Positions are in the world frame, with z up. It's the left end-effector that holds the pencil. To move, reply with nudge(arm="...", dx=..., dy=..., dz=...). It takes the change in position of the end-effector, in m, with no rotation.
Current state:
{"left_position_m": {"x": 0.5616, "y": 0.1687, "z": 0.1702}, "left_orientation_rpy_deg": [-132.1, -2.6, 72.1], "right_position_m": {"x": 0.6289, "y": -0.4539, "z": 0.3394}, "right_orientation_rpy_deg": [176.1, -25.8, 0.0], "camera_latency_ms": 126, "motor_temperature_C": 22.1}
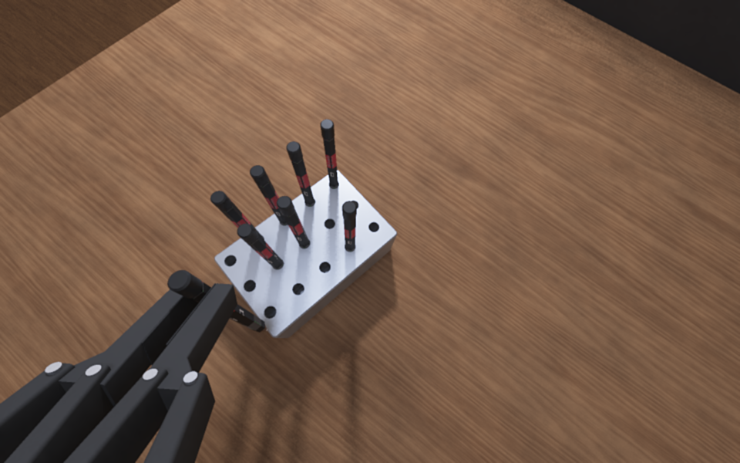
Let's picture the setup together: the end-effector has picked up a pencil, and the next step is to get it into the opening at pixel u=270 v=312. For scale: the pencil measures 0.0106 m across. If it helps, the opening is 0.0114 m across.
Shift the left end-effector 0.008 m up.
nudge(arm="left", dx=0.0000, dy=0.0000, dz=0.0080)
